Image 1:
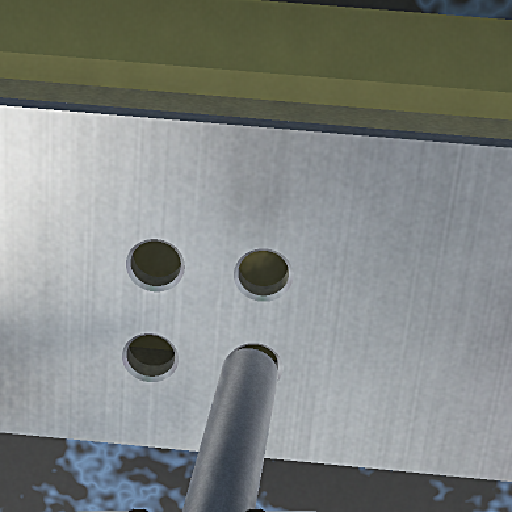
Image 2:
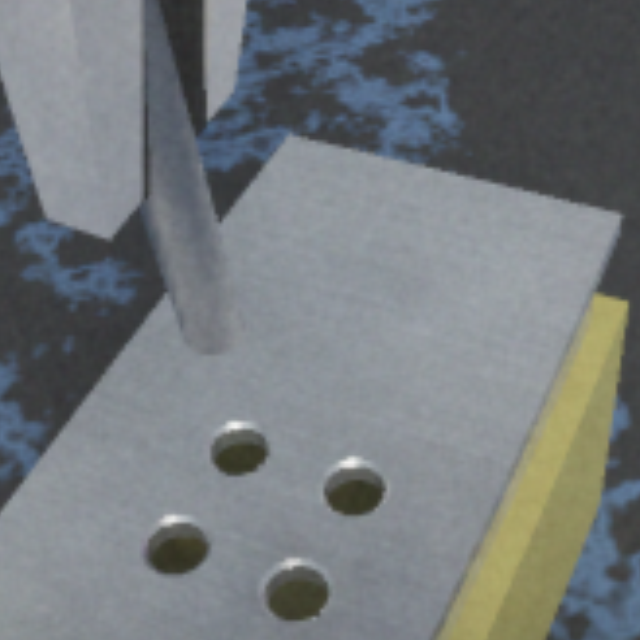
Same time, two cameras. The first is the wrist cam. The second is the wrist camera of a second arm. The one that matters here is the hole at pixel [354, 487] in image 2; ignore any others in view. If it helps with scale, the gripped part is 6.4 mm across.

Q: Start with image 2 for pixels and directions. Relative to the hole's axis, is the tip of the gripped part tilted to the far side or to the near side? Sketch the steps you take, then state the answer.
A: Tip at x=214, y=329
20 mm back along its center line: x=172, y=191
If it were straight, that would be at x=183, y=175
The difference has a component of 13.7 px to the near side
At about 7.08 px/mm, that's 13.7 / 7.08 = 1.9 mm
Its rear end leans asin(1.9 / 20) = 5° that way, so its tip points to the far side
=> far side

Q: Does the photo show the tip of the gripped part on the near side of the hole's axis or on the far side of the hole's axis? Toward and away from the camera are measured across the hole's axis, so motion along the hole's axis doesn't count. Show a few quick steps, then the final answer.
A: Image 2: tip at x=214, y=329, hole at x=354, y=487
Image 1: tip at x=250, y=372, hole at x=254, y=367
Let g be the gap along the axis, d the offset away from image 2's camera, and s the offset to the right in image 2
s ≈ -11.9 mm
In image 2 it looks 16.9 mm out along the axis: 0.59 g + 0.8 d + 0.06 s = 16.9
In image 1 it looks 0.6 mm out along the axis: 0.55 g - 0.41 d + 0.73 s = 0.6
Solving: g = 21.5 mm, d = 6.2 mm
=> far side

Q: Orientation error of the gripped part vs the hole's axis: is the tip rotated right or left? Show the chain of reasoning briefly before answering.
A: Tip at x=214, y=329
20 mm back along its center line: x=172, y=191
If it were straight, that would be at x=183, y=175
The difference has a component of 12.9 px left
At about 11.25 px/mm, that's 12.9 / 11.25 = 1.1 mm
Its rear end leans asin(1.1 / 20) = 3° that way, so its tip points right
=> right
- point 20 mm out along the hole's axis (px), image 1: x=252, y=463
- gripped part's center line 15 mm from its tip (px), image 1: x=230, y=459
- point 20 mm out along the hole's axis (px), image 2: x=341, y=366
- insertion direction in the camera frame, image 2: [0.06, 0.74, 0.67]
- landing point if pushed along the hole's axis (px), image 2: x=241, y=459
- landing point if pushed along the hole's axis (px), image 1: x=252, y=281
